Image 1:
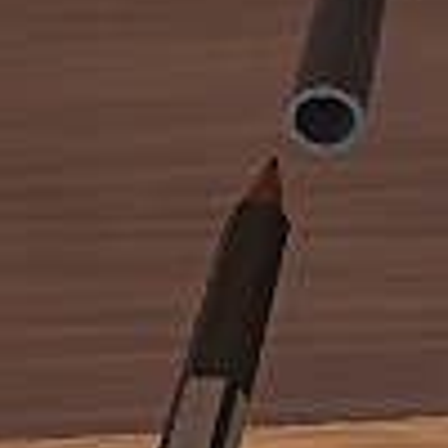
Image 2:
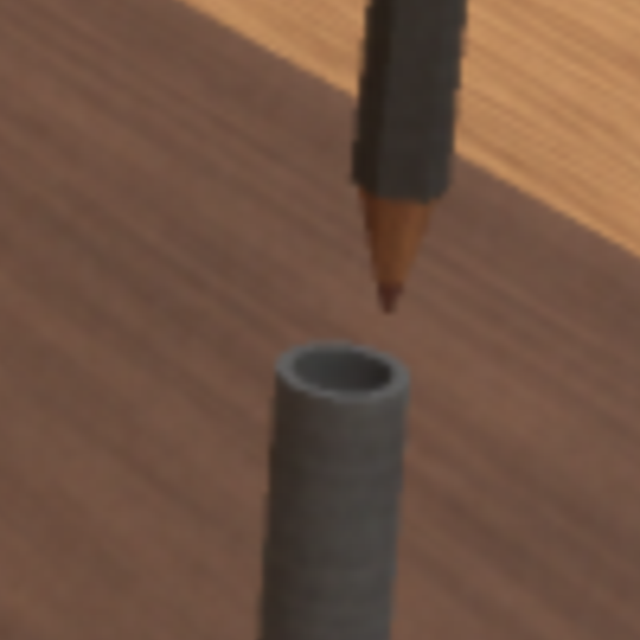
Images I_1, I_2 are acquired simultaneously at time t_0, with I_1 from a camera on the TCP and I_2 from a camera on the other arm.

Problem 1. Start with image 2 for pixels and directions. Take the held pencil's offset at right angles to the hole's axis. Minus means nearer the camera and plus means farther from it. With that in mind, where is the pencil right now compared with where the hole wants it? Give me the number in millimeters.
-5.2 mm
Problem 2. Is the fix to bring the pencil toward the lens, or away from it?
Away from the lens, 5.2 mm.
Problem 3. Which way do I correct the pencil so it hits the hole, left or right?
left
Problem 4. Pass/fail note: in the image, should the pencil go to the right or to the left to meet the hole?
To the left
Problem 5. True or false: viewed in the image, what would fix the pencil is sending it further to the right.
False
